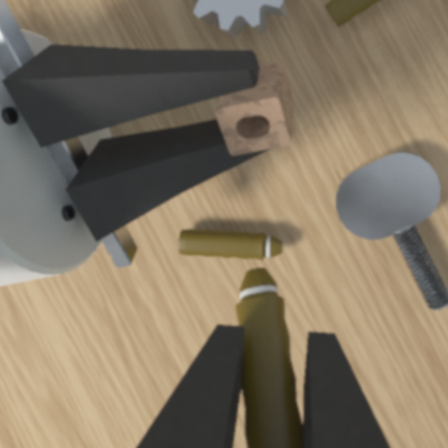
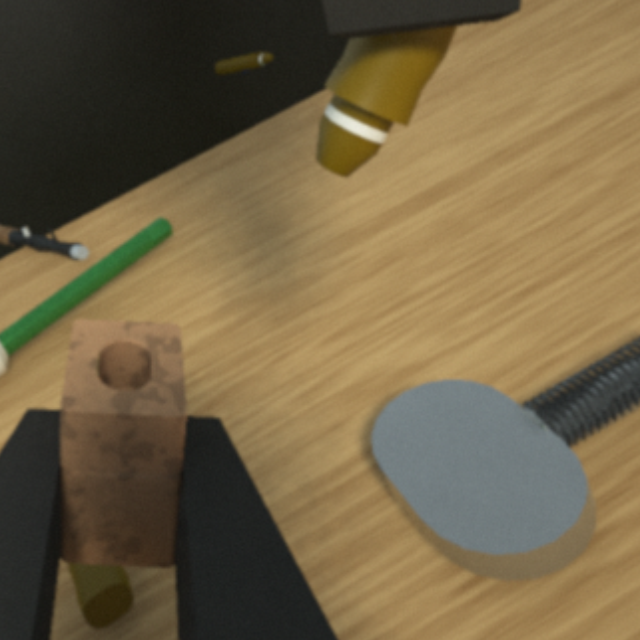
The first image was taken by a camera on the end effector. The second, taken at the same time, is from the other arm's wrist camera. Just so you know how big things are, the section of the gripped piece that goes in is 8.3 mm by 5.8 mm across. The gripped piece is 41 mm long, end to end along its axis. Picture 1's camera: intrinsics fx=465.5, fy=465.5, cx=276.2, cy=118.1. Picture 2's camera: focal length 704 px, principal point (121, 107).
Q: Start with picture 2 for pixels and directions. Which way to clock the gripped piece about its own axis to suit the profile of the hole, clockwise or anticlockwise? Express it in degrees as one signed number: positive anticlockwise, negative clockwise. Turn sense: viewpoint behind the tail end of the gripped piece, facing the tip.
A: +5

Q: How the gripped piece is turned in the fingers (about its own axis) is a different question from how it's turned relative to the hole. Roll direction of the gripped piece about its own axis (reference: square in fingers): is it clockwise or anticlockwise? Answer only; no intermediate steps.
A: Anticlockwise

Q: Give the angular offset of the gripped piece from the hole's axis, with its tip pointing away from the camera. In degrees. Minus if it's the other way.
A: -10

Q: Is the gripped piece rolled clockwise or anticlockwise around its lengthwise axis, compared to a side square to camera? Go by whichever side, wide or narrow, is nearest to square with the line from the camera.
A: Anticlockwise

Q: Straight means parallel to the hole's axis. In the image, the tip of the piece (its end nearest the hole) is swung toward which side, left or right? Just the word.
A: left

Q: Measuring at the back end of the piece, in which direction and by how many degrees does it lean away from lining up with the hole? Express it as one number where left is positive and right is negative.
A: -20°
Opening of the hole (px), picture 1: (253, 127)
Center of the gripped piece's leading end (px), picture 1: (256, 271)
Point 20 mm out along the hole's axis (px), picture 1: (242, 173)
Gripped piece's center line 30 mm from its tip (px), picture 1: (273, 428)
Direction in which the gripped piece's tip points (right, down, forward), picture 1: [-0.13, -0.73, 0.67]
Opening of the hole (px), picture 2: (125, 363)
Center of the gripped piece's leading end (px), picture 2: (331, 168)
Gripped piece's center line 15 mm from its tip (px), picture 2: (399, 38)
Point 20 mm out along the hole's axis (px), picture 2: (131, 218)
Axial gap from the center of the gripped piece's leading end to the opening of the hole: 28.1 mm
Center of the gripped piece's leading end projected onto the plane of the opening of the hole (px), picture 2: (301, 383)
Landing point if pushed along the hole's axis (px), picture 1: (267, 193)

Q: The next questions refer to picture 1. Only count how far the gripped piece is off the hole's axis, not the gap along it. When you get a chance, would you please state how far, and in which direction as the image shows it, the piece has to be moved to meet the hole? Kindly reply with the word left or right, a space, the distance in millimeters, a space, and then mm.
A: left 6.7 mm
